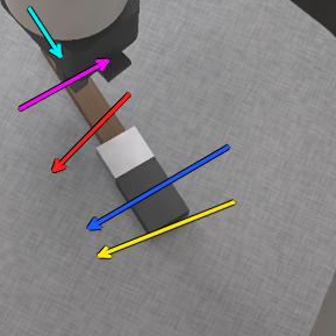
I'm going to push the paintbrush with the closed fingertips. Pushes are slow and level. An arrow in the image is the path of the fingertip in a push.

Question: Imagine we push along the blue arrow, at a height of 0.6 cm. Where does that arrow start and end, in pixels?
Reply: From (227, 147) to (89, 227)

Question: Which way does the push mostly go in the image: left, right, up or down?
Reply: left

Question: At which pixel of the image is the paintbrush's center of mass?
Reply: (113, 137)

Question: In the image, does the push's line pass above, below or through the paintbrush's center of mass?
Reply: Below it

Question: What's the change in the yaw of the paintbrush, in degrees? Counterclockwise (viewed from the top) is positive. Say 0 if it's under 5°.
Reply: -40
